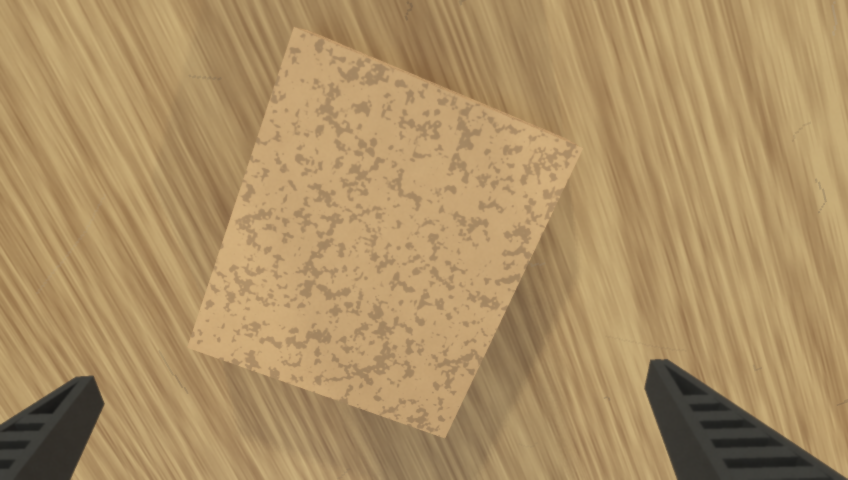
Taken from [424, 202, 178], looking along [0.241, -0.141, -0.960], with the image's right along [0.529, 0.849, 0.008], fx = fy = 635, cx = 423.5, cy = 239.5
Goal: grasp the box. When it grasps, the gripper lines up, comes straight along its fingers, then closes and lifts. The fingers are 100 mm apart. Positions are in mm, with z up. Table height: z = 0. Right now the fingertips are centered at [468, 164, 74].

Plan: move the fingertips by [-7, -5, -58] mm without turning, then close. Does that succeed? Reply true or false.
true

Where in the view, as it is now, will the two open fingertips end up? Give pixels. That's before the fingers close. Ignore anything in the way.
[173, 270] and [545, 259]

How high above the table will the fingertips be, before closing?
16 mm
